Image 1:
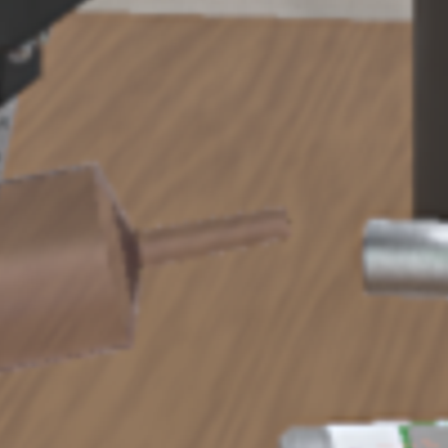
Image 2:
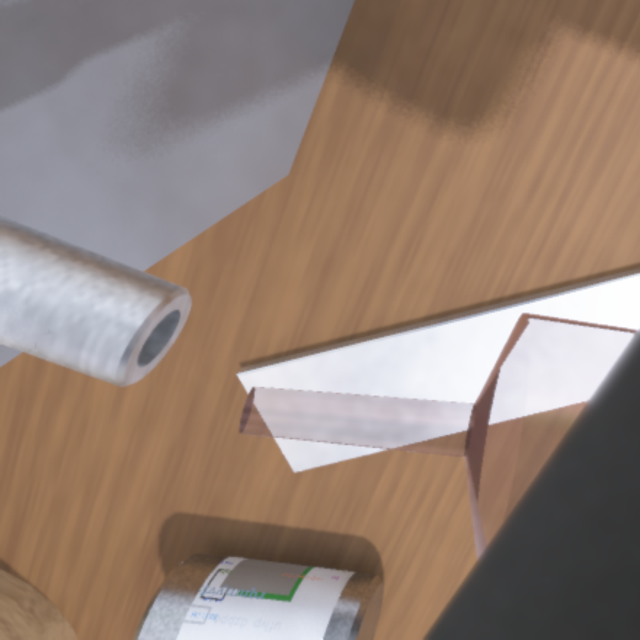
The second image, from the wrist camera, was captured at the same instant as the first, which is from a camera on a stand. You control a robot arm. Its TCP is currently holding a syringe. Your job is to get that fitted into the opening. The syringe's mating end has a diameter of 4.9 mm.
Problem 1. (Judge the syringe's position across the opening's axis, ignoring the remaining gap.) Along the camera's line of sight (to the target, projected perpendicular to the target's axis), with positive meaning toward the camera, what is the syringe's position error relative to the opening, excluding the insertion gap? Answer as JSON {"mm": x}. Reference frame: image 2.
{"mm": 2.8}
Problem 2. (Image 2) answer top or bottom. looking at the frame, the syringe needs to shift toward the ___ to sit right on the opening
top
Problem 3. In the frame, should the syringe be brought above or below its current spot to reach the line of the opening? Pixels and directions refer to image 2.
Above
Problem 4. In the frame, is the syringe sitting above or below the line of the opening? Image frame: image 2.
Below
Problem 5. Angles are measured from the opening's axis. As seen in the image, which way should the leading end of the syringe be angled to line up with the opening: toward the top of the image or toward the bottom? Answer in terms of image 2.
top
